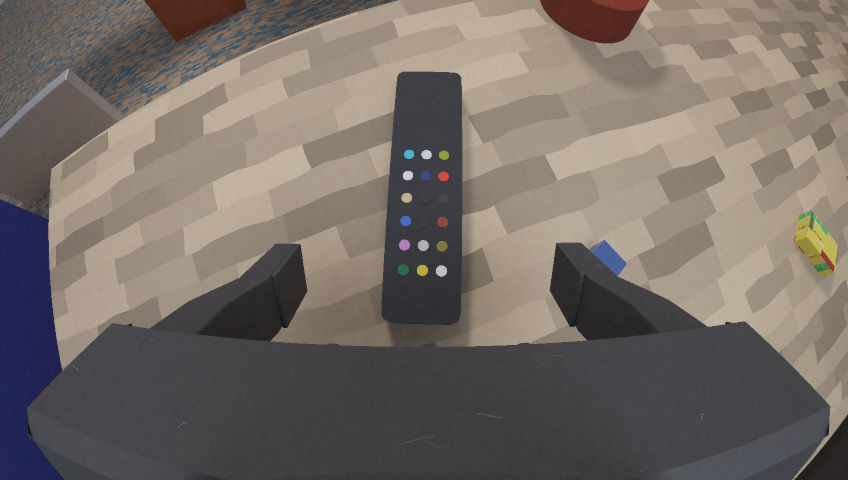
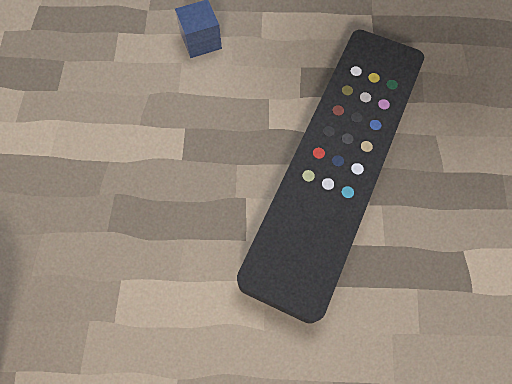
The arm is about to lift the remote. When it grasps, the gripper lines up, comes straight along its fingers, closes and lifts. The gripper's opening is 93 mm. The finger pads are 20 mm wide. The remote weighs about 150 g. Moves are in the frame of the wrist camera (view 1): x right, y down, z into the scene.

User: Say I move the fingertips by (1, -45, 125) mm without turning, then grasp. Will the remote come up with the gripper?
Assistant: Yes.

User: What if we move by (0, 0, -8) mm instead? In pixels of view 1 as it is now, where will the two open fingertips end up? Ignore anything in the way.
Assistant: (297, 269) and (559, 268)

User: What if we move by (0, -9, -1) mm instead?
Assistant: (303, 243) and (553, 242)

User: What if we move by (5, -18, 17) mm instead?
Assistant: (329, 221) and (550, 220)

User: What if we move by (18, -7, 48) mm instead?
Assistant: (368, 247) and (554, 246)
